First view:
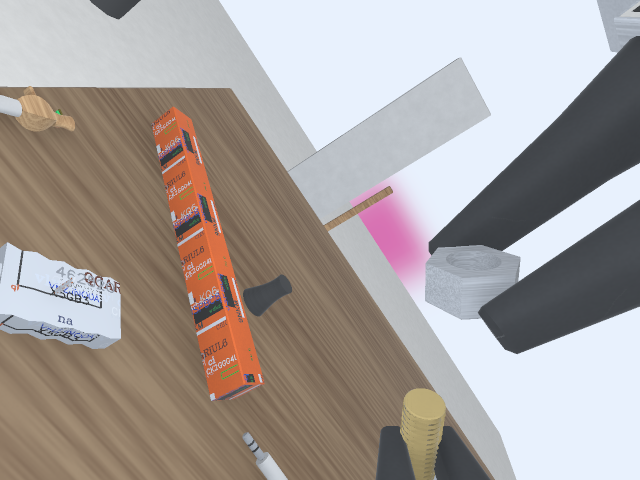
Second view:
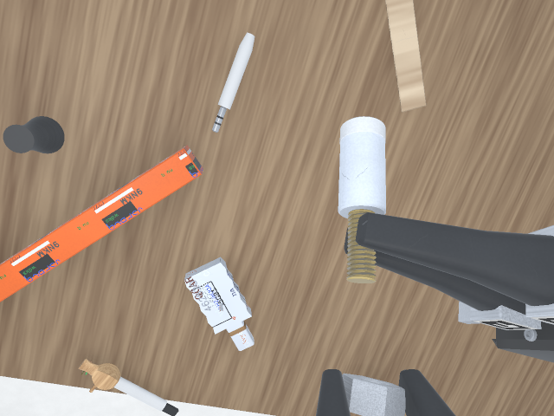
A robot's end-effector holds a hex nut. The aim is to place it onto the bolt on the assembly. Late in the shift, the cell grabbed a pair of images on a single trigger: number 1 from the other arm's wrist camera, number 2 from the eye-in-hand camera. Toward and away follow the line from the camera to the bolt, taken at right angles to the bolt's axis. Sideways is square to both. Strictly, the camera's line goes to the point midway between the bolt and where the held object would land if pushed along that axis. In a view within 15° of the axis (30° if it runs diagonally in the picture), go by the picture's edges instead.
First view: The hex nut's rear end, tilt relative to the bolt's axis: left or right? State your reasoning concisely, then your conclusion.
Leading end at (470, 299)
10 mm back along its center line: (473, 252)
If it were straight, that would be at (478, 254)
The difference has a component of 5.3 px left
At about 5.54 px/mm, that's 5.3 / 5.54 = 1.0 mm
Its rear end leans asin(1.0 / 10) = 6° that way, so its leading end points right
=> Left
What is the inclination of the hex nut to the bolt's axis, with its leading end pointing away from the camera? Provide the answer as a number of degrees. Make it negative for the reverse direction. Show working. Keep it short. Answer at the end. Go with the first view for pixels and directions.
If it were straight, the hex nut would be seen about 59° from end-on
It's seen about 64° from end-on
Its rear end leans 64 - 59 = 5° away from the camera, so its leading end points toward the camera
=> -5
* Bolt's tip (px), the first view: (424, 402)
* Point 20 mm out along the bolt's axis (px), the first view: (434, 333)
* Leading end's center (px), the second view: (373, 380)
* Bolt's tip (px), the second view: (361, 281)
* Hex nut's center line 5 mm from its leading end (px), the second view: (371, 399)
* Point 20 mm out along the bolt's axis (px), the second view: (360, 344)
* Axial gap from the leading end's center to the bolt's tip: 29.7 mm
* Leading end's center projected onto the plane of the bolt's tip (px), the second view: (373, 279)
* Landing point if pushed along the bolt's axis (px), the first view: (451, 408)
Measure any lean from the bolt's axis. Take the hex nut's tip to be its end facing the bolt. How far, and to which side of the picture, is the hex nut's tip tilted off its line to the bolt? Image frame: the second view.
7° to the right
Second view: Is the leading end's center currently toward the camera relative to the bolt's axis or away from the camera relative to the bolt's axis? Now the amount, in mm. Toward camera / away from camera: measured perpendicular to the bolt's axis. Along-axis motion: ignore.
Toward, 4.6 mm
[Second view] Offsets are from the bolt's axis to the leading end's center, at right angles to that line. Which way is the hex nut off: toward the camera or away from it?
Toward the camera, 4.6 mm.
